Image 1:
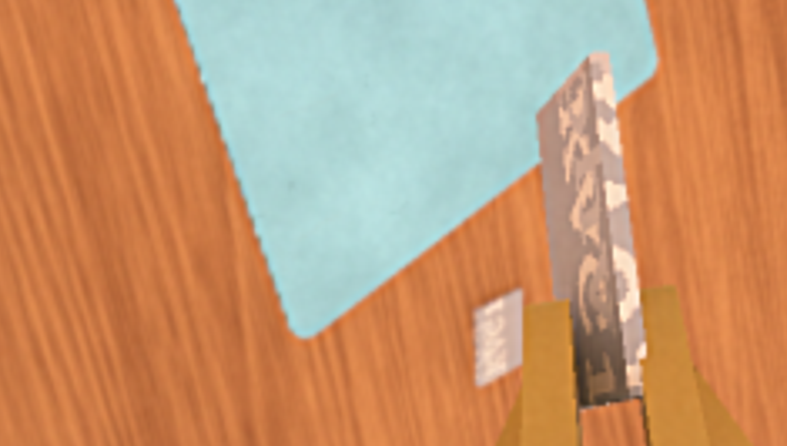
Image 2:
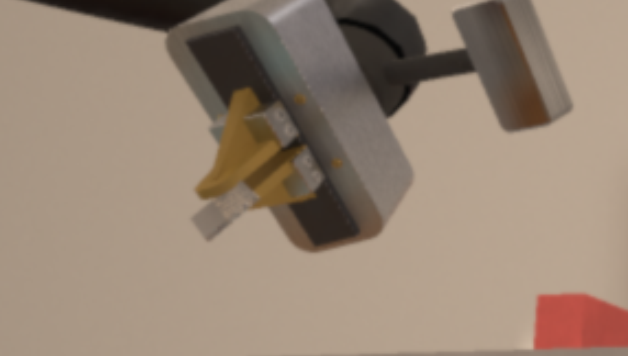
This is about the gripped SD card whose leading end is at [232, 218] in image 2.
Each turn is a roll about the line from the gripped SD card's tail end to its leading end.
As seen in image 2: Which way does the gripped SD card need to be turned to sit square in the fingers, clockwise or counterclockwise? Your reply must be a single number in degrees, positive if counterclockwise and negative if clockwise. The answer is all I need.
-16
